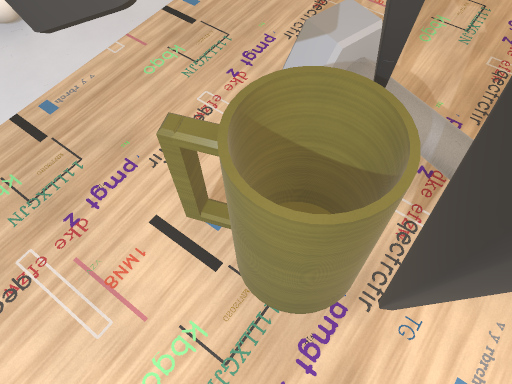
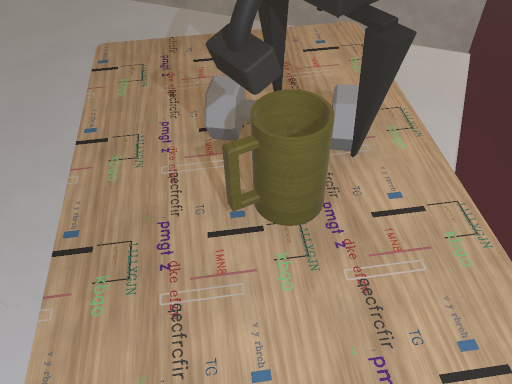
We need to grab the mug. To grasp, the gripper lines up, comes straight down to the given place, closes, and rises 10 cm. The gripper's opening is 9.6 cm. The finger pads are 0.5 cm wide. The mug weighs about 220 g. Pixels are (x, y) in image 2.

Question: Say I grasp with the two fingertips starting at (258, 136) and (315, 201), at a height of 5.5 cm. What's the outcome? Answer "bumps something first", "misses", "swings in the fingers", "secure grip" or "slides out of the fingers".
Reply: secure grip
